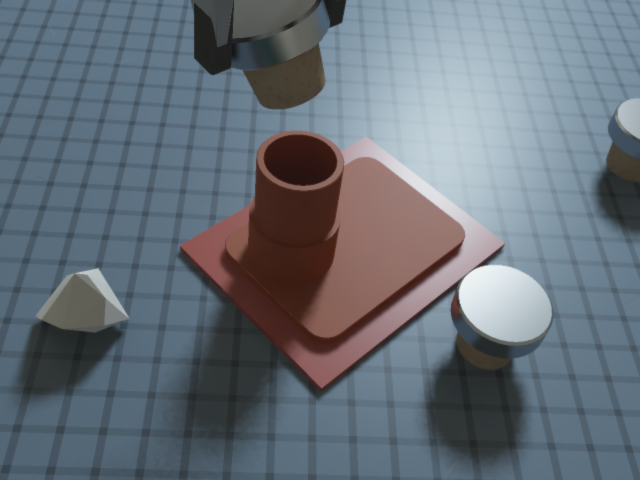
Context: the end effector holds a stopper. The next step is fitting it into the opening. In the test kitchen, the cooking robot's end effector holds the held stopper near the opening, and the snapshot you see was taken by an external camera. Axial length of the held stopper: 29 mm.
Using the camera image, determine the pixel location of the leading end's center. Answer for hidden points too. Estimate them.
[291, 89]
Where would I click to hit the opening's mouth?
[300, 159]
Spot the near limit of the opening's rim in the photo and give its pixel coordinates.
[298, 185]
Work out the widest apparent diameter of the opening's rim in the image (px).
74
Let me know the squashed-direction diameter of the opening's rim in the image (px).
51
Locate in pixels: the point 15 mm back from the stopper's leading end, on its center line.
[277, 49]
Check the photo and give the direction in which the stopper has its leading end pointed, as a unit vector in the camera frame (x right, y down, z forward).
[0.27, 0.72, 0.64]
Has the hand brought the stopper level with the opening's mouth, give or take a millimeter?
no
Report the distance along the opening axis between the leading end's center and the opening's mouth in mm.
32 mm
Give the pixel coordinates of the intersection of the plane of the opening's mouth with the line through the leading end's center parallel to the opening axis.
[286, 159]
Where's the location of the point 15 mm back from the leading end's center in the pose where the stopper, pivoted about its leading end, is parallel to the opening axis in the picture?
[294, 51]
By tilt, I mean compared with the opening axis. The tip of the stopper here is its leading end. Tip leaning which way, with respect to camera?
Toward the camera.
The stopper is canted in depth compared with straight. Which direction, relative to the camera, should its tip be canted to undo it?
Away from the camera
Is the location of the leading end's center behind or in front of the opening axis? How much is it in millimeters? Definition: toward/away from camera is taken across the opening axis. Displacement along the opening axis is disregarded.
1 mm in front
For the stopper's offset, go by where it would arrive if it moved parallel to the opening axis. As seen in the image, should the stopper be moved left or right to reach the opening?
Right
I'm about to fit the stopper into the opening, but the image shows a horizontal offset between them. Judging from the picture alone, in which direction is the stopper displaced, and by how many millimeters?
Left, 5 mm.
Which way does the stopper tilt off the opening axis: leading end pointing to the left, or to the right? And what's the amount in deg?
21 degrees right
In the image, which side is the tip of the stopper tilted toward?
Right
